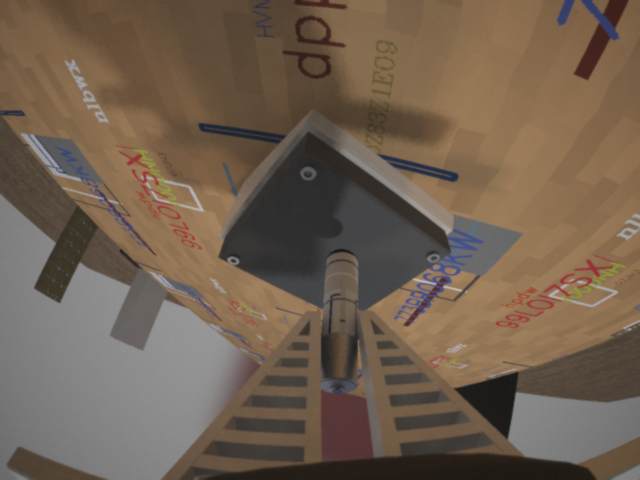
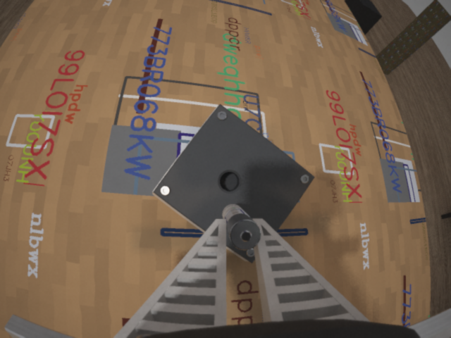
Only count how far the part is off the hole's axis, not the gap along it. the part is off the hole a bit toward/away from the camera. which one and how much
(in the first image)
toward, 16.2 mm
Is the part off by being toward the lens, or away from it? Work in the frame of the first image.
Toward the lens, 16.2 mm.
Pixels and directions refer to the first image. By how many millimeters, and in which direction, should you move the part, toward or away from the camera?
16.2 mm away from the camera
